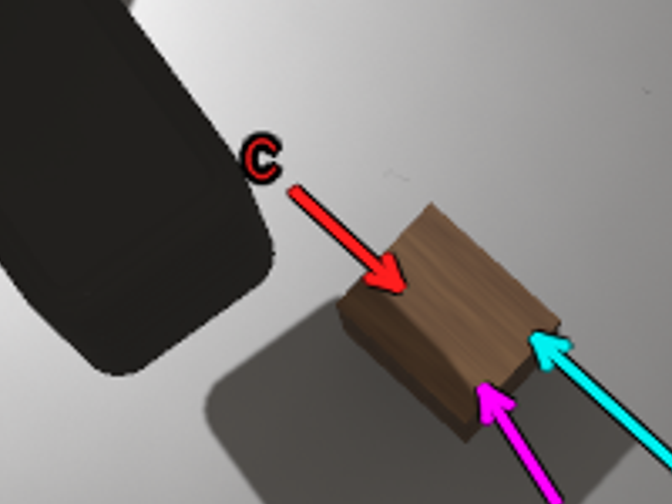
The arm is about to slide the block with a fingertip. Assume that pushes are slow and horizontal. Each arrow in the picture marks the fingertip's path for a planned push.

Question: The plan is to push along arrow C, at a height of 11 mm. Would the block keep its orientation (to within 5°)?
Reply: Yes.
